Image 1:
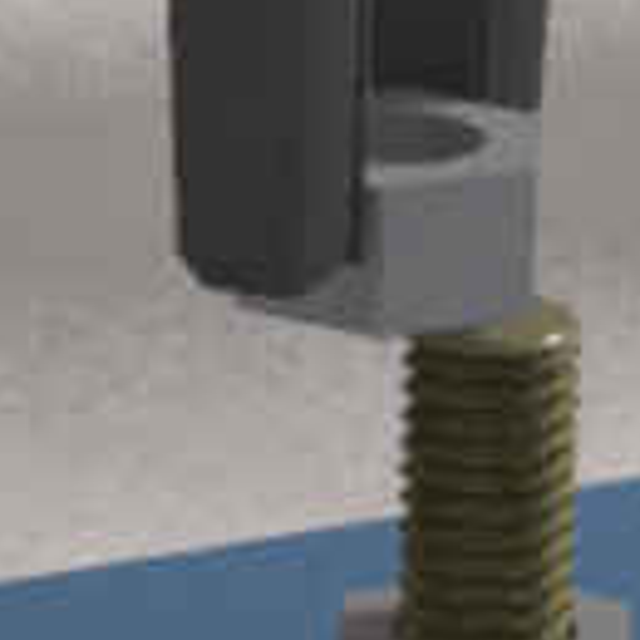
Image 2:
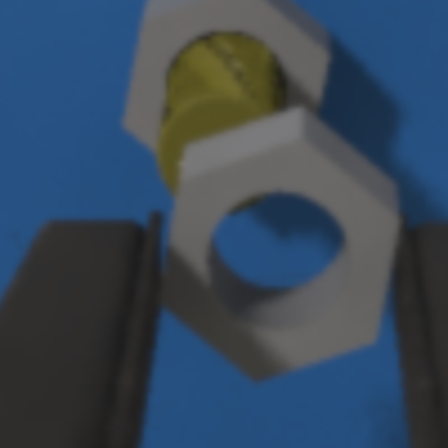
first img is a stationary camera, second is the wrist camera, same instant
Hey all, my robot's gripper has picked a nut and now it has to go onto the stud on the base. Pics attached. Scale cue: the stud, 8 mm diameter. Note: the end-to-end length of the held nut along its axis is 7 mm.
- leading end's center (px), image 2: [279, 221]
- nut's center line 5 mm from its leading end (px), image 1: [390, 177]
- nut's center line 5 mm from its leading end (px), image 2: [278, 250]
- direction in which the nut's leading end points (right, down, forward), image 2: [-0.01, -0.10, 0.99]
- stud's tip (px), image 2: [219, 155]
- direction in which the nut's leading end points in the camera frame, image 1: [-0.04, 0.97, 0.22]
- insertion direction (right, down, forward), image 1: [-0.04, 0.97, 0.22]
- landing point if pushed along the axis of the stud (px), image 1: [386, 330]
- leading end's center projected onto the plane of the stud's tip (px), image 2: [279, 211]
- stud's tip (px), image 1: [492, 316]
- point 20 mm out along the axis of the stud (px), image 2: [208, 272]
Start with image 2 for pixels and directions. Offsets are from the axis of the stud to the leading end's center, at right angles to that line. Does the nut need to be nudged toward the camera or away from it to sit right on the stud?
Toward it
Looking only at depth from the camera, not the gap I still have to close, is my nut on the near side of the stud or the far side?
It's on the far side.
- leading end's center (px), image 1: [387, 287]
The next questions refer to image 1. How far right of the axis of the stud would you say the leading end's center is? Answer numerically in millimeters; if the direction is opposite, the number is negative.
-4.6
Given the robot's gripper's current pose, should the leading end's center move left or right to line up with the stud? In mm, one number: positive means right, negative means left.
4.6
